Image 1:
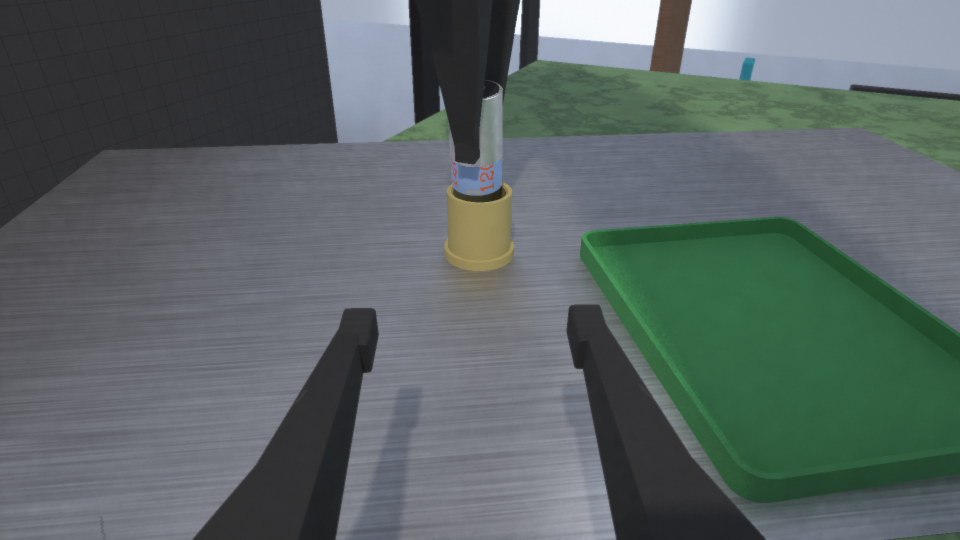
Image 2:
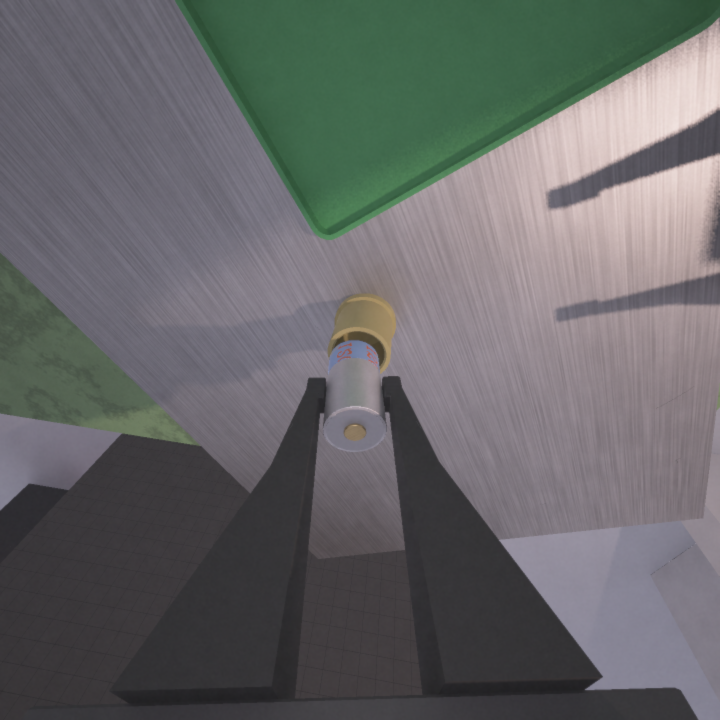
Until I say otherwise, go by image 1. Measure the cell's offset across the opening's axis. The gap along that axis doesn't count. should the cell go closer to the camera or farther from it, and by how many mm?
closer to the camera, 2.8 mm
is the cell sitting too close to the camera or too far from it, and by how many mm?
too far from the camera, 2.8 mm
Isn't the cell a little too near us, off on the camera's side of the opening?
No
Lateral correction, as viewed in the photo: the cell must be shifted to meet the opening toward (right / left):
Right
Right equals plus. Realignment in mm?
1.2 mm
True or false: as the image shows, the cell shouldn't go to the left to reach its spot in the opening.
True
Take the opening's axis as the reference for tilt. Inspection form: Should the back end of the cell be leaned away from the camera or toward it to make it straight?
The back end should be leaned 8° away from the camera.
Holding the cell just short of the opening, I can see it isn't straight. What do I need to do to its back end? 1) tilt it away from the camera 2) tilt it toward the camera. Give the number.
1
